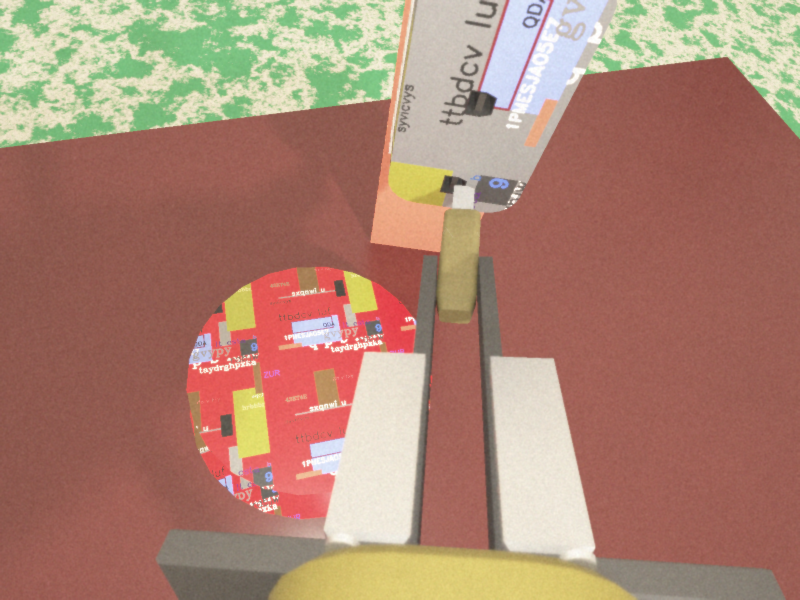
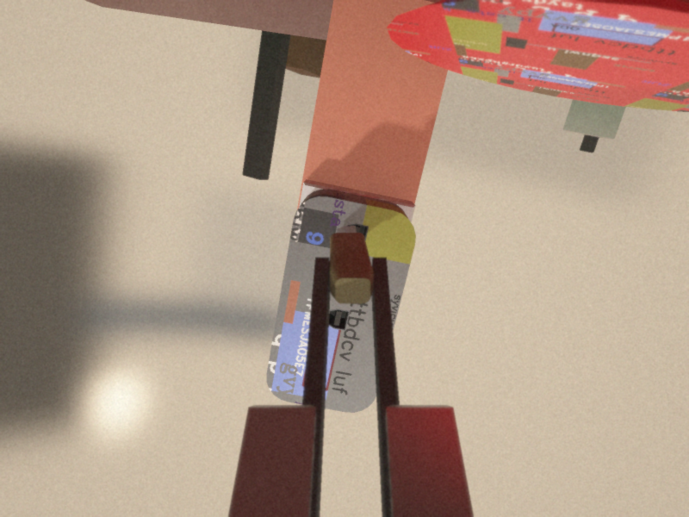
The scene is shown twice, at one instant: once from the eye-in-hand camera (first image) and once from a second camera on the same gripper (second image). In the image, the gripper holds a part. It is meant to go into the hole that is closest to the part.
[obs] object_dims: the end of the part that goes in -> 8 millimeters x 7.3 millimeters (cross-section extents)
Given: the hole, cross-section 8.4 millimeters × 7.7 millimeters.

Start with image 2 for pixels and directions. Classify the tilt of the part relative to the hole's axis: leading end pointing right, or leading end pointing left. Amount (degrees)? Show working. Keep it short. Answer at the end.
Leading end at [346, 235]
50 mm back along its center line: [352, 287]
If it were straight, that would be at [344, 276]
The difference has a component of 8.2 px right
At about 3.5 px/mm, that's 8.2 / 3.5 = 2.3 mm
Its back end leans asin(2.3 / 50) = 3° that way, so its leading end points left
Answer: 3° left
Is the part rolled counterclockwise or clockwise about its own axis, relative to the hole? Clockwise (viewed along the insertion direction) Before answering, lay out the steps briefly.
Across its leading end, its midline runs from [336, 235] to [355, 235]
Matched to the hole, that would run from [336, 233] to [355, 237]
So it's rolled about 12° counterclockwise
Answer: Counterclockwise
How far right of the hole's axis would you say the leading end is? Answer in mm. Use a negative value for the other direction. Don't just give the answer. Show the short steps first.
Leading end at [346, 235], hole at [355, 235]
Gap along the axis ≈ 3.2 mm
Pushed straight in, it lands at [346, 233]
Its miss has a component of 9.8 px left
Scale that way ≈ 2.51 px/mm
Offset = 9.8 / 2.51 = 3.9 mm
Answer: -3.9
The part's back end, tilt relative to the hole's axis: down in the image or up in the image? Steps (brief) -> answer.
Leading end at [346, 235]
50 mm back along its center line: [352, 287]
If it were straight, that would be at [344, 276]
The difference has a component of 11.0 px down in the image
At about 3.31 px/mm, that's 11.0 / 3.31 = 3.3 mm
Its back end leans asin(3.3 / 50) = 4° that way, so its leading end points up in the image
Answer: Down
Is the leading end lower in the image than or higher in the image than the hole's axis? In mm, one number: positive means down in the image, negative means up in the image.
-0.6
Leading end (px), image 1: [464, 193]
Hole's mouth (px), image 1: [453, 185]
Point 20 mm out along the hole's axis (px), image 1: [452, 229]
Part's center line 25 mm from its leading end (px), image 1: [460, 246]
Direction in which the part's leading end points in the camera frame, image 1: [0.11, -0.84, 0.54]
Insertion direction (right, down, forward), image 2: [0.00, -0.28, 0.96]
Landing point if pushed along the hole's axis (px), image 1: [464, 186]
